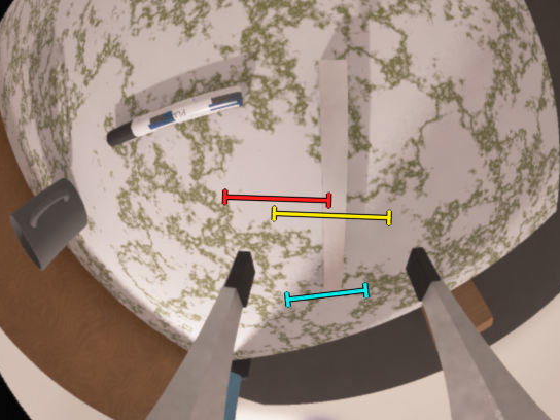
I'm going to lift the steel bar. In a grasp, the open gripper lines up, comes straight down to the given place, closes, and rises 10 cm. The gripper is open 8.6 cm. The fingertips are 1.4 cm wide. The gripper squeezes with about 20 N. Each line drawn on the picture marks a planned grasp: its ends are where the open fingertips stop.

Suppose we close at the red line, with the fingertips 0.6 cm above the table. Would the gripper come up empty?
Yes.
